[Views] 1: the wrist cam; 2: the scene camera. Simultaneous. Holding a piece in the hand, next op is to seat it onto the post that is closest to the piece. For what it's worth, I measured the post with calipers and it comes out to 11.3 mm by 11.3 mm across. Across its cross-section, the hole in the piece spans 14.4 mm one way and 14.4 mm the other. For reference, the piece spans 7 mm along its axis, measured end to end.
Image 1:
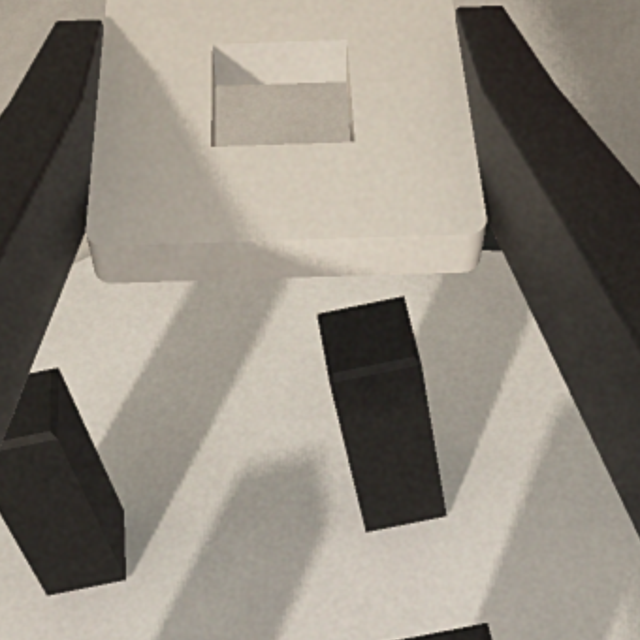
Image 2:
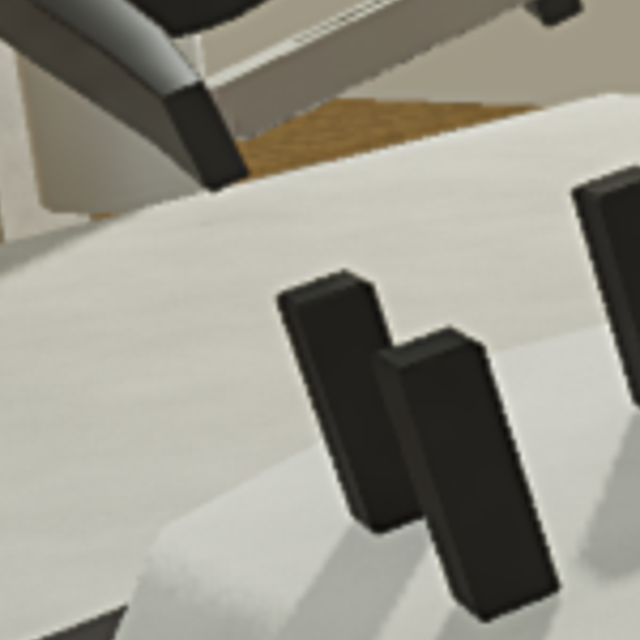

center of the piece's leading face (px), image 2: x=376, y=67
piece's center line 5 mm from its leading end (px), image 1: x=281, y=101

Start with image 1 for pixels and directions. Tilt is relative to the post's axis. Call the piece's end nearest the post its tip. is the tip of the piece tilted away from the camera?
yes

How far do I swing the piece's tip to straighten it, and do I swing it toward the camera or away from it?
9°, toward the camera
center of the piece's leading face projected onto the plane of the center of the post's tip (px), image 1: x=329, y=334
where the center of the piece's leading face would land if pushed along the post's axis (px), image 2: x=462, y=334
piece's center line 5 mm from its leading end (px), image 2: x=355, y=27
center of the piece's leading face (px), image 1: x=282, y=132

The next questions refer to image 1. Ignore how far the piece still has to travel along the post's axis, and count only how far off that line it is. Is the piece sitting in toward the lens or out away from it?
out

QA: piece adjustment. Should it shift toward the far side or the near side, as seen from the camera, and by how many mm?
Near side, 1.2 mm
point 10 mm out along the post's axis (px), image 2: x=399, y=268

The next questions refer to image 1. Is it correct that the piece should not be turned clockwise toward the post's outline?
Yes
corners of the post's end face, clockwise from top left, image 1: x=322, y=313, x=398, y=297, x=413, y=356, x=333, y=372
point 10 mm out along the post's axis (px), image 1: x=355, y=280
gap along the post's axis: 33.7 mm
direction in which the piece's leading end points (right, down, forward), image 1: [0.03, 0.64, 0.77]
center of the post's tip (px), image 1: x=366, y=334
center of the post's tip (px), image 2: x=425, y=345
